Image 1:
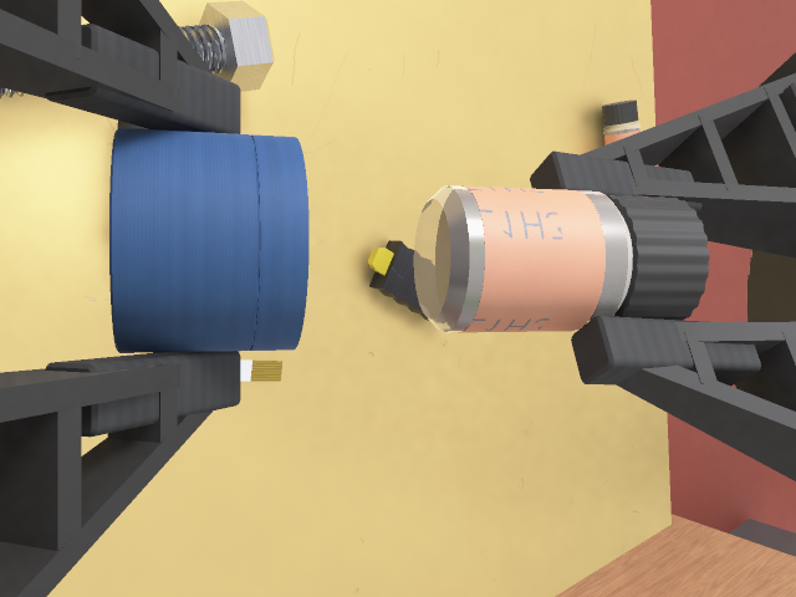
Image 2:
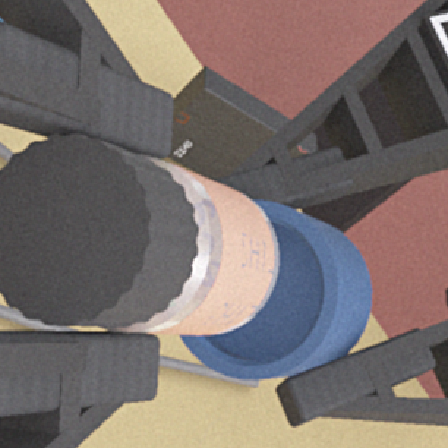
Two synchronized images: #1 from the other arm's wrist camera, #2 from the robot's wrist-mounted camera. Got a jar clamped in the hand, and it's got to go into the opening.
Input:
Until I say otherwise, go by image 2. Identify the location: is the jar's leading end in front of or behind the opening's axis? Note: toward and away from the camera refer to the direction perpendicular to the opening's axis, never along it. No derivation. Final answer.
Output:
in front
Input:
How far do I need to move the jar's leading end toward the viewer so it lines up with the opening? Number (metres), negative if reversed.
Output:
-0.001
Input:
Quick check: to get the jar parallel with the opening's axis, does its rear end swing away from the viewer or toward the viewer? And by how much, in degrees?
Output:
0 degrees
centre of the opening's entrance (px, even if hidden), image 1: (292, 244)
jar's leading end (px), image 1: (430, 259)
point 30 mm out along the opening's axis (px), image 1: (485, 247)
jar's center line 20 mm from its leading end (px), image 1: (553, 260)
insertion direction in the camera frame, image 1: [-0.96, 0.00, -0.26]
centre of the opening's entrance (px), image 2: (251, 289)
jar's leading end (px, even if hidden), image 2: (214, 261)
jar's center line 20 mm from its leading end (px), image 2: (151, 248)
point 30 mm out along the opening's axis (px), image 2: (172, 277)
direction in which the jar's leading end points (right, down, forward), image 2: [0.24, 0.04, 0.97]
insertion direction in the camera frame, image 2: [0.24, 0.04, 0.97]
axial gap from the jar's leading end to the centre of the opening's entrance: 0.020 m
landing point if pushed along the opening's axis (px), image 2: (261, 271)
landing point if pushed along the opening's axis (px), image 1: (295, 257)
